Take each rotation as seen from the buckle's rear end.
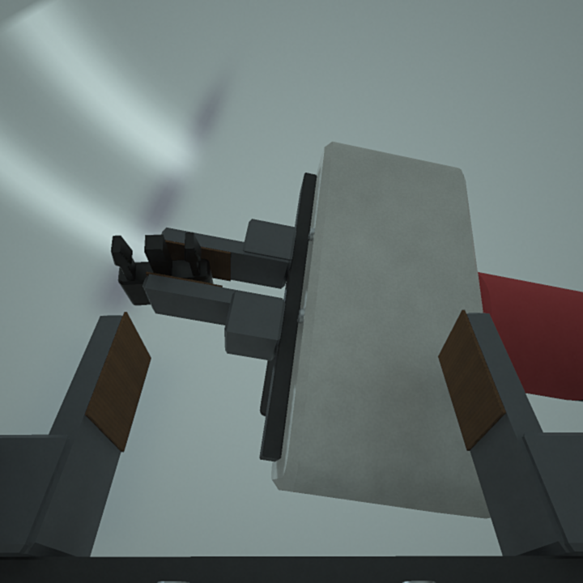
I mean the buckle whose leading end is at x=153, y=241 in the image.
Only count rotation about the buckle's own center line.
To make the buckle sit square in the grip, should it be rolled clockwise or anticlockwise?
Anticlockwise
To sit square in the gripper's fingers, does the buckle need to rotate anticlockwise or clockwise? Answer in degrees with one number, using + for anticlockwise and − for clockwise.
14
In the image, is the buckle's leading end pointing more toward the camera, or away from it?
Toward
